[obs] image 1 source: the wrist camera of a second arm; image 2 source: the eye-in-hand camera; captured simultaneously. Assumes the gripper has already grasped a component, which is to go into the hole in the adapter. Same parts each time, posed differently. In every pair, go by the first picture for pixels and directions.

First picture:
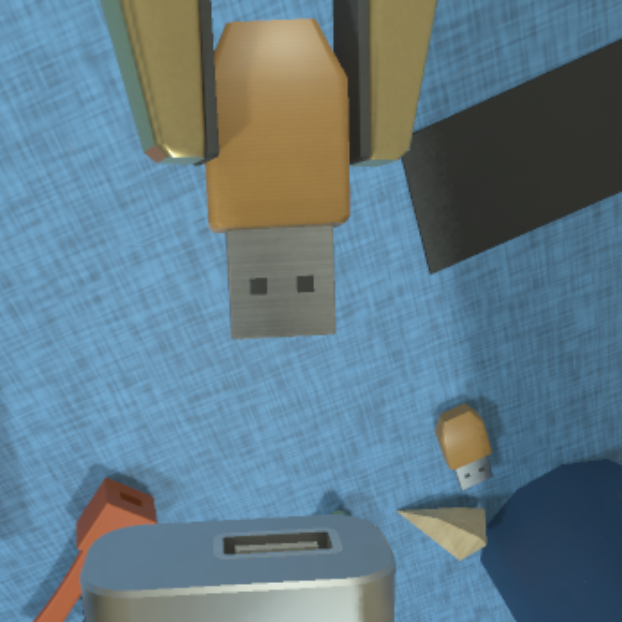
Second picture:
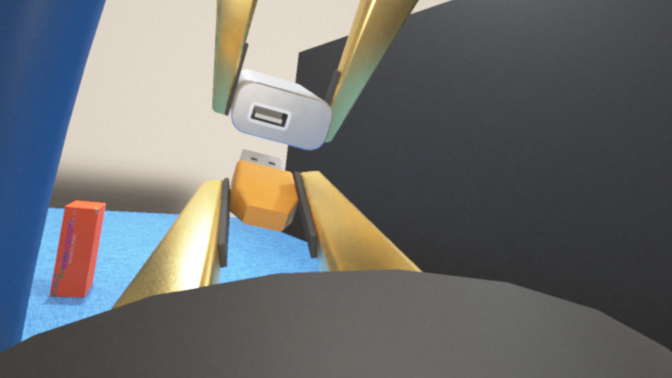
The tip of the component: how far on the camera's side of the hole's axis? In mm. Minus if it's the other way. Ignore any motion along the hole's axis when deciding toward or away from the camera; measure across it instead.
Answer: -10.3
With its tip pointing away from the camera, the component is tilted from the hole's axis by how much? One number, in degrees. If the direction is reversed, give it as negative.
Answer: -8.2
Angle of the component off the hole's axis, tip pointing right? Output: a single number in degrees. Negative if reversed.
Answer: 0.8
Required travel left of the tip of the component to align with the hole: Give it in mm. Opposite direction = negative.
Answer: 1.3
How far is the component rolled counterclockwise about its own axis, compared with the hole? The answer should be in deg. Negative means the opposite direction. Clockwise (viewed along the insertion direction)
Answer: 0.3
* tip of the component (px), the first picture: (282, 336)
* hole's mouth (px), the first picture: (276, 543)
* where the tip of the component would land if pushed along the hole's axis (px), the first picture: (287, 508)

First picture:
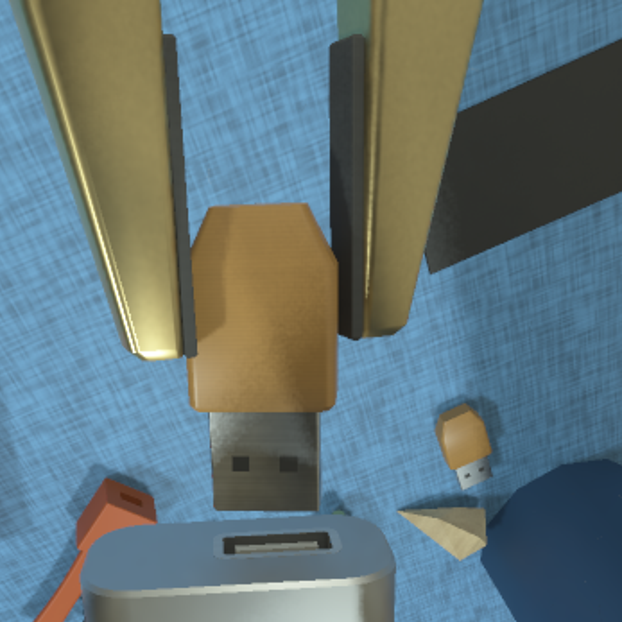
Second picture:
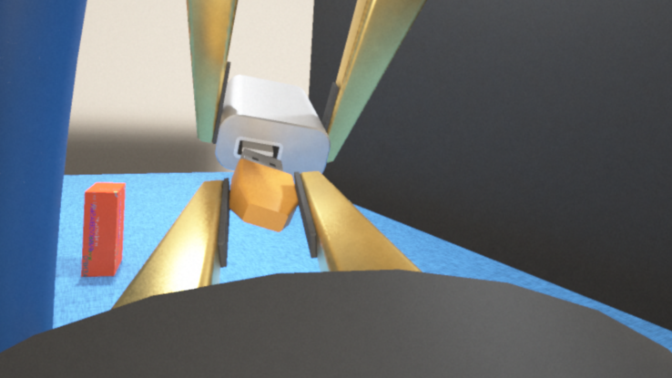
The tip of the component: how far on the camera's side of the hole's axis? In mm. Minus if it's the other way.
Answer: -1.4
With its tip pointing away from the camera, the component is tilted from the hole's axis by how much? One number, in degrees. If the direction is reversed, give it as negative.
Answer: 0.0
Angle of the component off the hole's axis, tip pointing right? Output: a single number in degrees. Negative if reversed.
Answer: -0.1
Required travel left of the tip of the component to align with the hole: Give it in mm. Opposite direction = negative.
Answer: -0.8
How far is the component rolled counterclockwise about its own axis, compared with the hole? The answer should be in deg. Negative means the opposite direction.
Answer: -9.7
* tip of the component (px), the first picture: (268, 504)
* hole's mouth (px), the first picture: (276, 543)
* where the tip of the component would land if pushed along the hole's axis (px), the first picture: (269, 538)
